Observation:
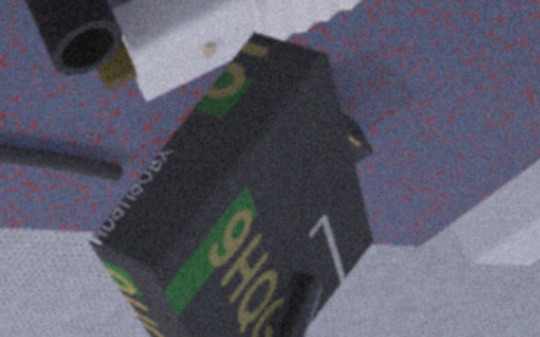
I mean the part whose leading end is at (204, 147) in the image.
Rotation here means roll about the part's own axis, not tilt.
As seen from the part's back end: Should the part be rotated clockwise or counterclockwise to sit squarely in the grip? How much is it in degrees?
clockwise, 8.5°

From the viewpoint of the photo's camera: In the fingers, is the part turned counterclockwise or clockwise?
clockwise

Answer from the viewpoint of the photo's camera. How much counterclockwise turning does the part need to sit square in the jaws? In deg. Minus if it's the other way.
8.5

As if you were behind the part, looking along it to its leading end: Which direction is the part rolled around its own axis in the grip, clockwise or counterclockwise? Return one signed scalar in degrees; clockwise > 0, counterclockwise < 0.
-8.5
